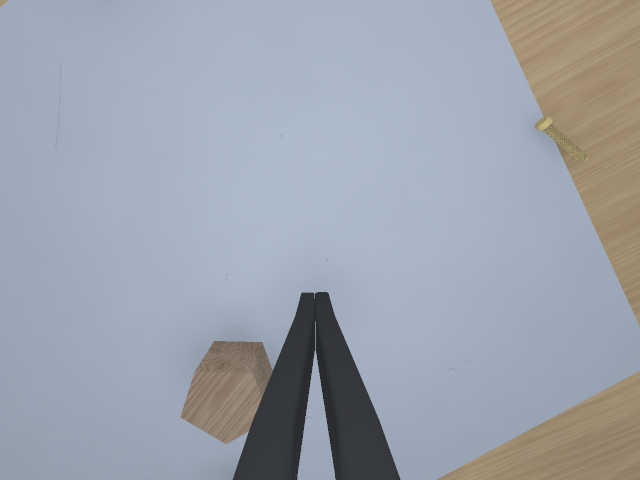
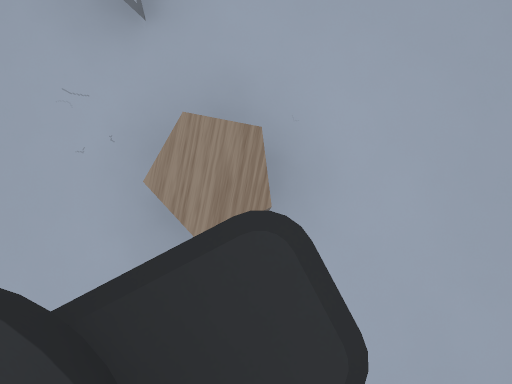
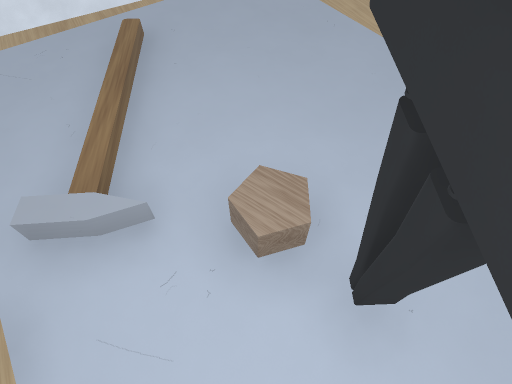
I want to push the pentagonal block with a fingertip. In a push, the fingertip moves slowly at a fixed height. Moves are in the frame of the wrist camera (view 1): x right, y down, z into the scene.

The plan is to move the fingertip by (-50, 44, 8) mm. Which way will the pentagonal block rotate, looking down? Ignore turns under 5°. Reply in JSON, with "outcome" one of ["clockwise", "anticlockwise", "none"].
{"outcome": "anticlockwise"}

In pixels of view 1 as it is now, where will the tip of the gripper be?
(238, 374)
